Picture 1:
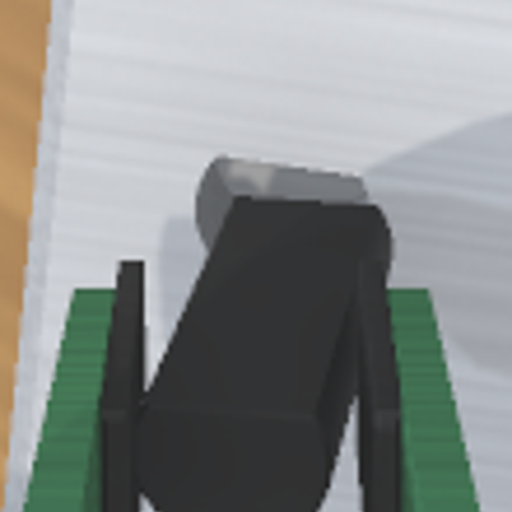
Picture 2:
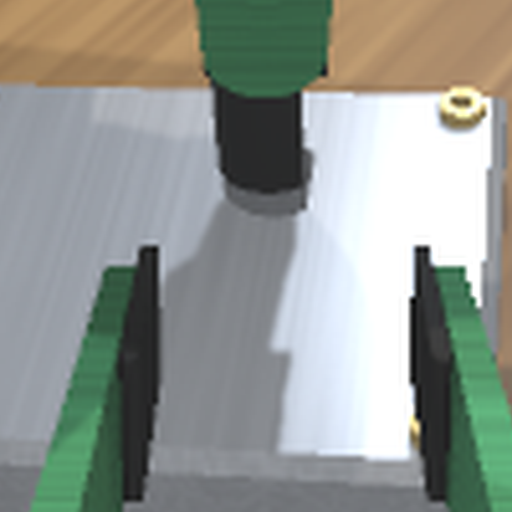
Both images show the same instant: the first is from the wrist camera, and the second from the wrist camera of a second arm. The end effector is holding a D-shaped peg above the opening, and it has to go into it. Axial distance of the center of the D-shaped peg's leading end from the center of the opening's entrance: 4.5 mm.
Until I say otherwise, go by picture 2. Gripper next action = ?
Swing the D-shaped peg's back end 4° towards the camera, pivoting on its tip. Turn it 7° clockwise, as seen from its back end. Shift the D-shaped peg 1 mm right and 2 mm away from the camera. Then guide it straight in.
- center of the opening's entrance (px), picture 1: [282, 213]
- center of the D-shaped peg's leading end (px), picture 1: [307, 243]
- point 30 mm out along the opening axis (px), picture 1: [246, 401]
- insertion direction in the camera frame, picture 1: [0.09, -0.37, 0.92]
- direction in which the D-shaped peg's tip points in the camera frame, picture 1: [0.17, -0.36, 0.92]
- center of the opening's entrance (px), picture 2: [278, 180]
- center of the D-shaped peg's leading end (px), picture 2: [272, 163]
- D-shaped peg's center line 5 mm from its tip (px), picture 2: [270, 129]
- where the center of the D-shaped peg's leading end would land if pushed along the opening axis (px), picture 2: [275, 192]
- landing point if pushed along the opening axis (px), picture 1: [311, 218]
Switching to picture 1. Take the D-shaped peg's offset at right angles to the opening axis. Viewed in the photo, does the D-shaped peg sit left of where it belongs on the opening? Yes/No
No
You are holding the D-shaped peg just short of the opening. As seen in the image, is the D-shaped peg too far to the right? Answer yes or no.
Yes
